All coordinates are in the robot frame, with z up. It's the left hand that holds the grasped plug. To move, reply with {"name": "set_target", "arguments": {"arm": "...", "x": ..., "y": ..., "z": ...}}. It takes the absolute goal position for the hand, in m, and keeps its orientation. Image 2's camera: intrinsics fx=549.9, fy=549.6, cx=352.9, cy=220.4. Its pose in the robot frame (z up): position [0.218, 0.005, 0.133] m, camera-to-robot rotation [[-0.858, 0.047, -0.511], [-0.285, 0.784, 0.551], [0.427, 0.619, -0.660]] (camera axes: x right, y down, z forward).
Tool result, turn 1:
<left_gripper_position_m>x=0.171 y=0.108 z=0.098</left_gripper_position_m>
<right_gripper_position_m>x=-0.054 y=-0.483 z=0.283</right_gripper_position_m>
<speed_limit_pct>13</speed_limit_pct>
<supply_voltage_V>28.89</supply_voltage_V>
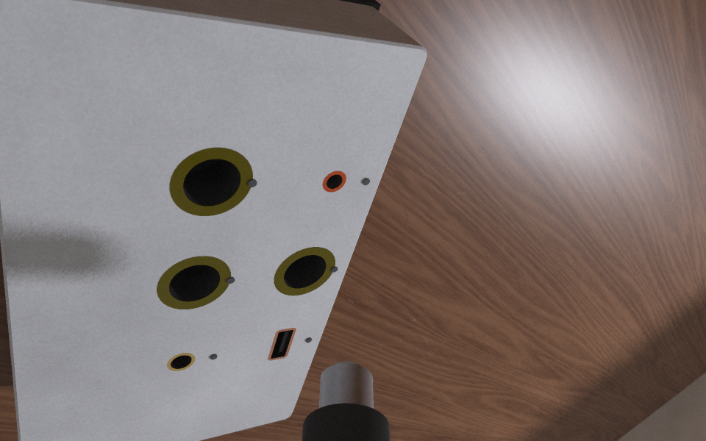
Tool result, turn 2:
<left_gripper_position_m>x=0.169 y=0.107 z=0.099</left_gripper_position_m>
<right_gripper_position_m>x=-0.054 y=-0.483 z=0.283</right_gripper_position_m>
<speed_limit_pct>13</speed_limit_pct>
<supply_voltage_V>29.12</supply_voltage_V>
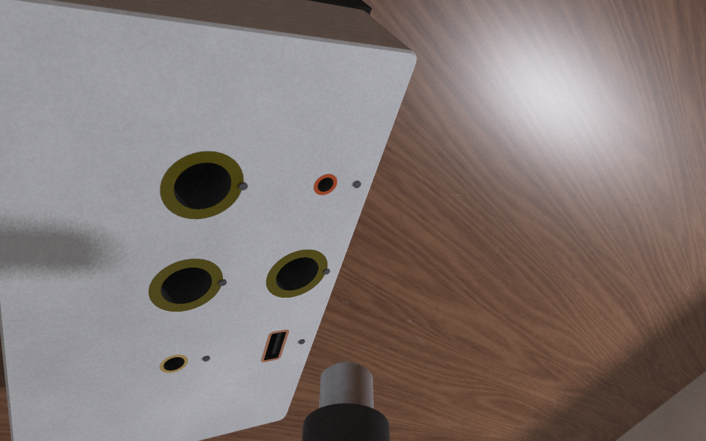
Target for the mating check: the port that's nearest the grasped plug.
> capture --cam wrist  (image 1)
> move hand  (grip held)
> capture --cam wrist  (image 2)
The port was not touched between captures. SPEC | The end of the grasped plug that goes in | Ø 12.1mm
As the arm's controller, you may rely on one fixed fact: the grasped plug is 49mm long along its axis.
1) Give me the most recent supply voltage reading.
29.12 V

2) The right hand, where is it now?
x=-0.054 y=-0.483 z=0.283

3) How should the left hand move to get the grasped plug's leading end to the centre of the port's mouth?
{"name": "set_target", "arguments": {"arm": "left", "x": 0.168, "y": 0.107, "z": 0.065}}

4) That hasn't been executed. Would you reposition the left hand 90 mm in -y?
{"name": "set_target", "arguments": {"arm": "left", "x": 0.169, "y": 0.017, "z": 0.099}}

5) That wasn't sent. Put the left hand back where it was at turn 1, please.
{"name": "set_target", "arguments": {"arm": "left", "x": 0.171, "y": 0.108, "z": 0.098}}
